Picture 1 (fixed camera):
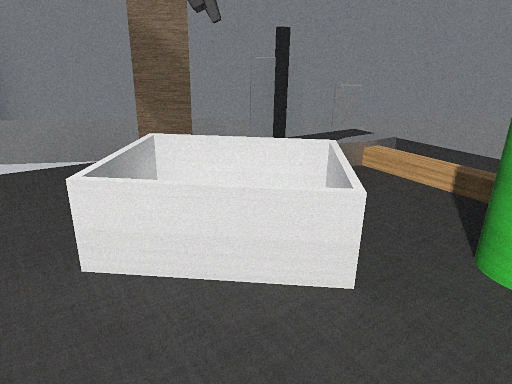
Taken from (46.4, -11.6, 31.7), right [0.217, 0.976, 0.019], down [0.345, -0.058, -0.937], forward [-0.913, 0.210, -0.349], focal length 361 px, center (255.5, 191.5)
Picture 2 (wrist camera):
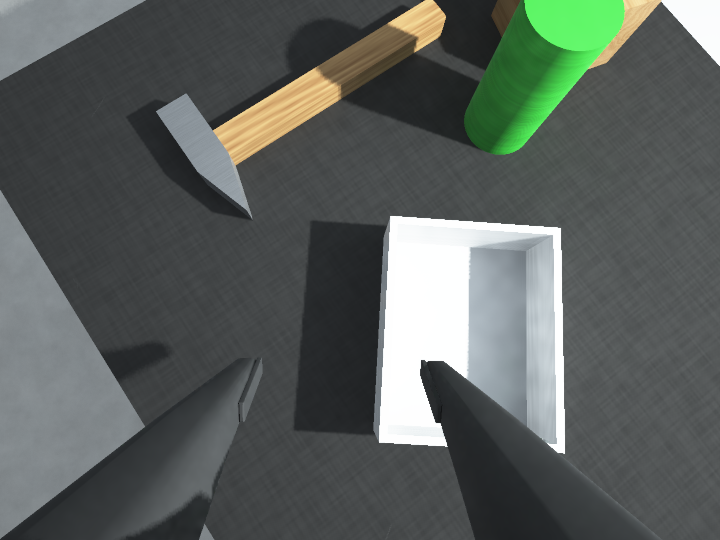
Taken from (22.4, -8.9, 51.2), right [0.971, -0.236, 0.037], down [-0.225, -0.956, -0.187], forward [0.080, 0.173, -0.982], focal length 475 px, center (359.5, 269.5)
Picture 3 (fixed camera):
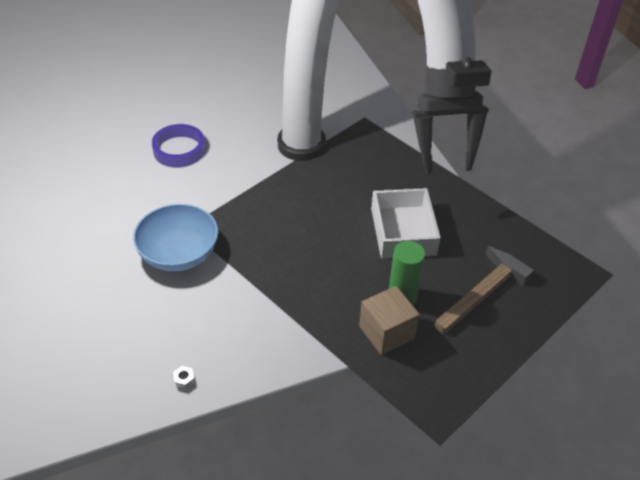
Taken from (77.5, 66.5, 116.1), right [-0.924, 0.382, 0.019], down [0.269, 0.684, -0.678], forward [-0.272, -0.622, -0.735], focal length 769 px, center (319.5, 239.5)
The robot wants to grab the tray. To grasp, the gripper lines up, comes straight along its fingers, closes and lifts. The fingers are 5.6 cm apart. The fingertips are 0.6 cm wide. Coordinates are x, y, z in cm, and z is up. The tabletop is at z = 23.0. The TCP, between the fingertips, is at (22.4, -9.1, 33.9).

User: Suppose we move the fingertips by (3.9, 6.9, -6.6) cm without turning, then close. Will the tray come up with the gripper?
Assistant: No.
